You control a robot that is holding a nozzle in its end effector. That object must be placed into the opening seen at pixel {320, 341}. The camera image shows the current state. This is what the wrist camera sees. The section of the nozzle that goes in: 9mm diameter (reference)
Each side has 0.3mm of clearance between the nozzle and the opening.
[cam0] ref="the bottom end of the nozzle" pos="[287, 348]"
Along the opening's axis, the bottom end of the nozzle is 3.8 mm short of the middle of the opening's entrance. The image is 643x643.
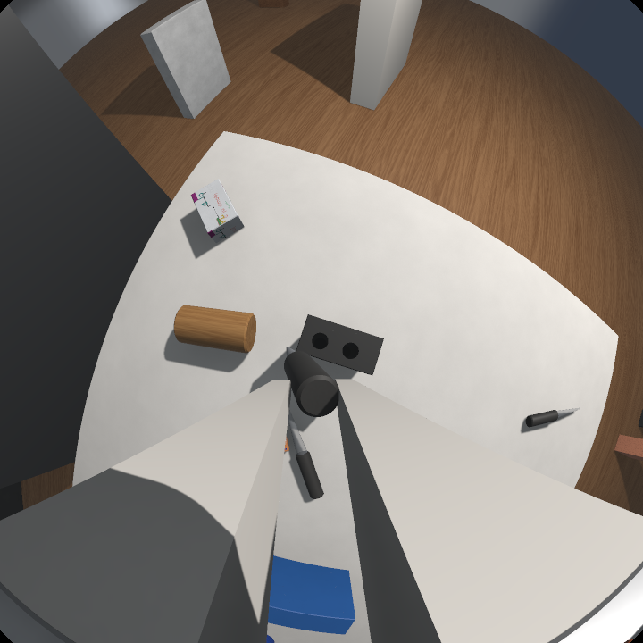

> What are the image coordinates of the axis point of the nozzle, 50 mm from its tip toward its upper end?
[299, 367]
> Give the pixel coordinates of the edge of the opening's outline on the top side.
[320, 332]
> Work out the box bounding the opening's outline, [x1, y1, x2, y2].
[311, 332, 328, 349]
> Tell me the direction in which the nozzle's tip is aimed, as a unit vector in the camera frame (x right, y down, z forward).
[-0.21, -0.05, 0.98]
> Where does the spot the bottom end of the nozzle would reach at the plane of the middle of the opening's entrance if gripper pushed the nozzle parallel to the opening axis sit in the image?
[288, 348]
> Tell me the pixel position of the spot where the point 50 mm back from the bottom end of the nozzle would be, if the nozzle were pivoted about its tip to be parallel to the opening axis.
[272, 344]
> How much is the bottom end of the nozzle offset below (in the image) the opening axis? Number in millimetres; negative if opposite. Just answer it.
4.4
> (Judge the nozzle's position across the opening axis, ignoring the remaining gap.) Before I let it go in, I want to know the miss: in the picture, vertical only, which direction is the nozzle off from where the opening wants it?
Down
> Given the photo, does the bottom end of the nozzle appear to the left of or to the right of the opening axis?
left
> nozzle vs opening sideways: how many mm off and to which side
18.4 mm, left
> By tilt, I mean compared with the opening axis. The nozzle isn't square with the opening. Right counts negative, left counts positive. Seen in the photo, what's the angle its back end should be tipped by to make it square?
12°
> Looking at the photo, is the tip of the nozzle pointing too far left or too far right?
It's pointing too far left.
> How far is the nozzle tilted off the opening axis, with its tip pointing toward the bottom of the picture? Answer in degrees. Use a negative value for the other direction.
-10
